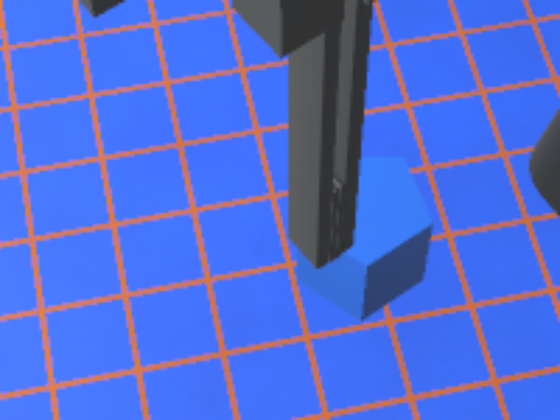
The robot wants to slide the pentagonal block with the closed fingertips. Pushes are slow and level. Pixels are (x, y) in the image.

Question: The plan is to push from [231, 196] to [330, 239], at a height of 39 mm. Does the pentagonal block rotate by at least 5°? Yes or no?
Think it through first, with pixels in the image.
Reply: In the image, it goes mostly right.
The center of mass is at [362, 234]. Projected to the push's height, it's at [364, 212].
The push's line passes below the center of mass.
Pushing right, below the center of mass, turns it counterclockwise.
Answer: Yes
